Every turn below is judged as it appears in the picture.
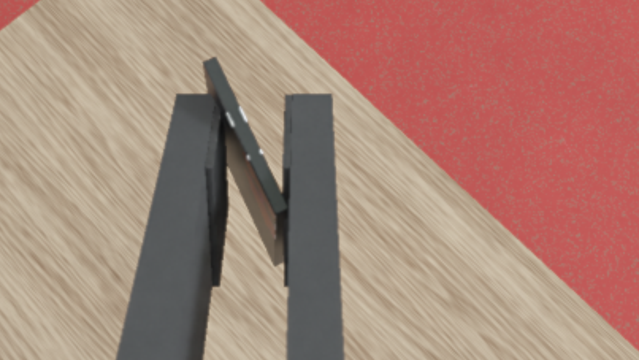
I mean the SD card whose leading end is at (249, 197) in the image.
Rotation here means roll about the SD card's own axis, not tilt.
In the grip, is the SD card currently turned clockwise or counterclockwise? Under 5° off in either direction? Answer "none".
Counterclockwise
